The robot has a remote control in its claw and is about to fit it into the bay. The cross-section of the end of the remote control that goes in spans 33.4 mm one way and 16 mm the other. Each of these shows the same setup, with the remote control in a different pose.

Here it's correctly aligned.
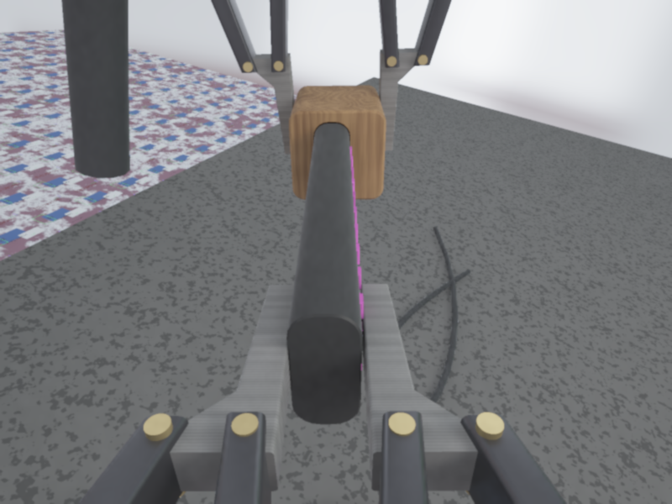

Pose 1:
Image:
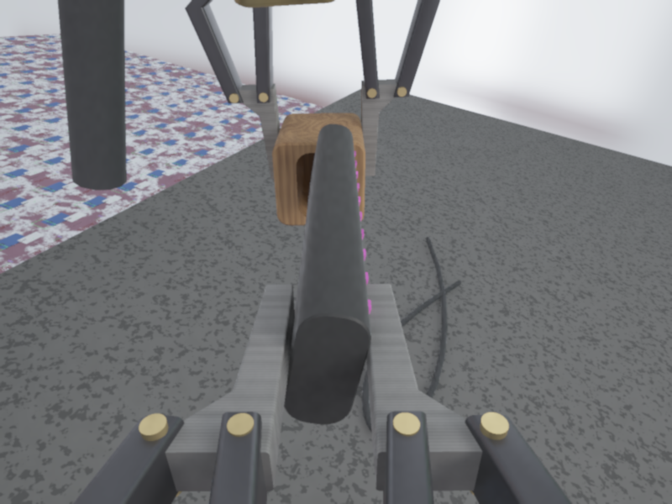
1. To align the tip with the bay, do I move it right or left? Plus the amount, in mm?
Left, 7 mm
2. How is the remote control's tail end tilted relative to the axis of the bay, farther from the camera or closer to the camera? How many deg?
0°
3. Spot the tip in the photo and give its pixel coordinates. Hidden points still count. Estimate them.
(331, 159)
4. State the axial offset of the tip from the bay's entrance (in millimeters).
2 mm

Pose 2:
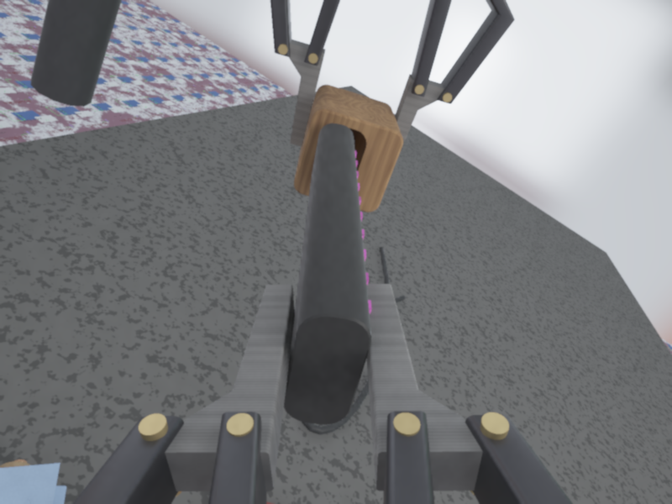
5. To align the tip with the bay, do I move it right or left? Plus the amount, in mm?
Right, 5 mm
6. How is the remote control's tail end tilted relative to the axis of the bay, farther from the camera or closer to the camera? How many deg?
0°
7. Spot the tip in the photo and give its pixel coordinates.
(332, 158)
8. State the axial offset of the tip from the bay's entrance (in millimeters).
2 mm
